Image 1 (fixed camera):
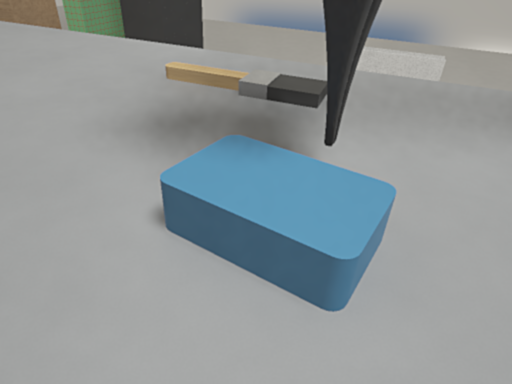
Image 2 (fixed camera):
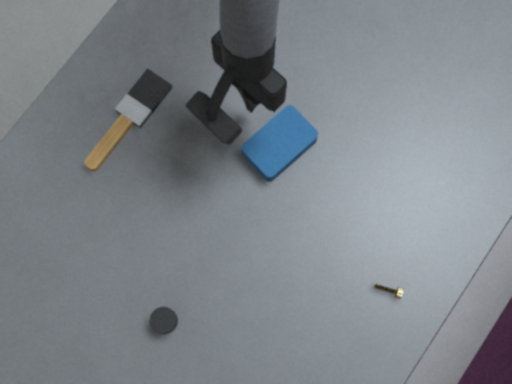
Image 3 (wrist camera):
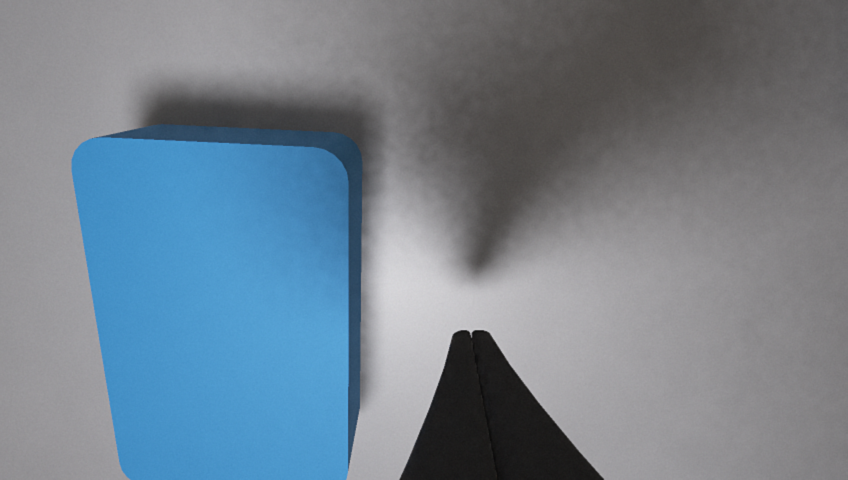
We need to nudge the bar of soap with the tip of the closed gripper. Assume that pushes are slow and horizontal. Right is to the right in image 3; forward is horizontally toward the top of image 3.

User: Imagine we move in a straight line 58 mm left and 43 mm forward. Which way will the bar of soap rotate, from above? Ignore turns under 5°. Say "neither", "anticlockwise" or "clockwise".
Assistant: anticlockwise

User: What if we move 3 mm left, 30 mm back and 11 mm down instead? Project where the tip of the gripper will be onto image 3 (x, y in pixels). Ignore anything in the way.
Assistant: [453, 415]

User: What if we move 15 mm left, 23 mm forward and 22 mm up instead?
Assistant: [405, 283]
